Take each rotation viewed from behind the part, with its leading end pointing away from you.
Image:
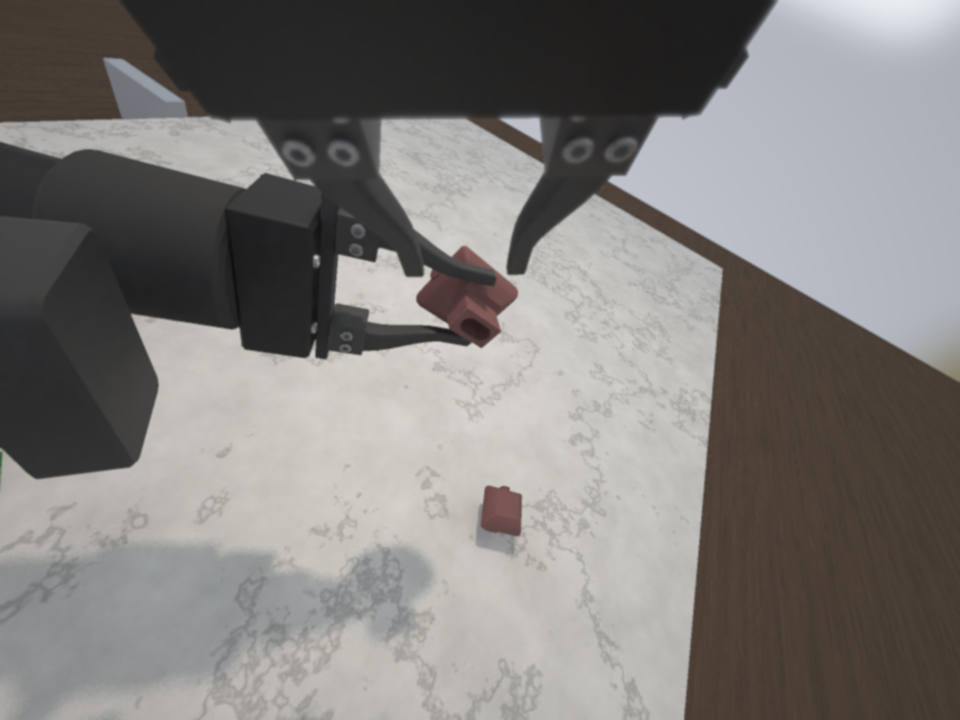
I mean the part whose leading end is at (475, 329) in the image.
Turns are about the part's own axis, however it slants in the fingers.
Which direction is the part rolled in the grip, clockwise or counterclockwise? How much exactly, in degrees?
26° counterclockwise
